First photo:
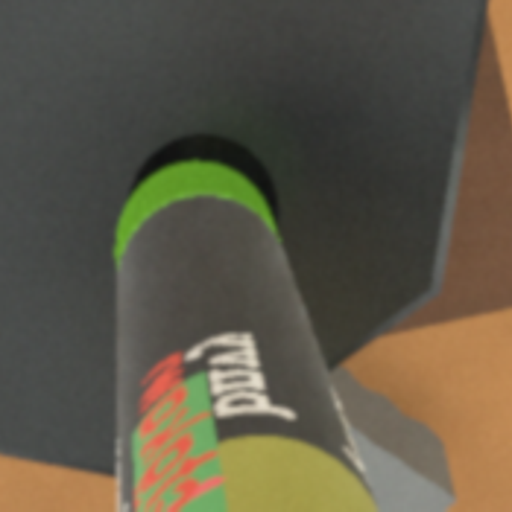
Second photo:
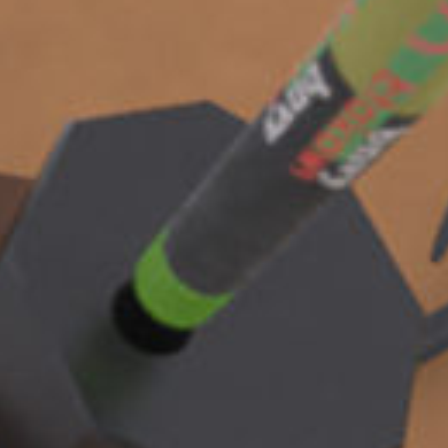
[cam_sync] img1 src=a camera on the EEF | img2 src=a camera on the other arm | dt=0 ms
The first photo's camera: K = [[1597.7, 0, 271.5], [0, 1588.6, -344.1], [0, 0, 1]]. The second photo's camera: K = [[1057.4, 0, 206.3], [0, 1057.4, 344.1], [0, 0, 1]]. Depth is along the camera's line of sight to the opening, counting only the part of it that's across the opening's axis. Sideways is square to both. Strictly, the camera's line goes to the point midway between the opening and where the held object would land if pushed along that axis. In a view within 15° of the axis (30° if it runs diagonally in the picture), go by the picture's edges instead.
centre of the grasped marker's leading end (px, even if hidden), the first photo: [194, 239]
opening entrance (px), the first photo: [202, 211]
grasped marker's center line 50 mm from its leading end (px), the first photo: [232, 446]
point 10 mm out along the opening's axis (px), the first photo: [196, 235]
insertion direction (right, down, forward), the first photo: [0.01, 0.11, 0.99]
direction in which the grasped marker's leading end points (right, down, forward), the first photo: [-0.10, 0.08, 0.99]
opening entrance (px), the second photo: [152, 316]
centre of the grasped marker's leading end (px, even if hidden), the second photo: [175, 287]
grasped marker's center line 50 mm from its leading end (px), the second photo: [314, 137]
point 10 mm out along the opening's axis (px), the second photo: [175, 290]
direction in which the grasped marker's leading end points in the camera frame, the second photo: [-0.39, 0.35, 0.85]
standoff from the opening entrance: 10.6 mm
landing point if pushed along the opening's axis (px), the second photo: [151, 315]
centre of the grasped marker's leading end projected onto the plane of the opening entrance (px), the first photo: [201, 213]
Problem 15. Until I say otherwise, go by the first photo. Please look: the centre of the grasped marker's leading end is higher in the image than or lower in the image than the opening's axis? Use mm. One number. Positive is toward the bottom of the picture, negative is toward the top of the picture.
0.2
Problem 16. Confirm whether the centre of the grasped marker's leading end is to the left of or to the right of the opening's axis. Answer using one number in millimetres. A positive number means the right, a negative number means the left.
-0.2
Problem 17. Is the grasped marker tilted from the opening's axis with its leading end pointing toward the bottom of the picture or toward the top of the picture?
up
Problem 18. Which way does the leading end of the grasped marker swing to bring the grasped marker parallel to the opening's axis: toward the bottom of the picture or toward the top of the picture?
down
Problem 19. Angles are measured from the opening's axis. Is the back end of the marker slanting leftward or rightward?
It slants rightward.
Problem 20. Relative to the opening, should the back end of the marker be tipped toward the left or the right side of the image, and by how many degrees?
Toward the left side, 7 degrees
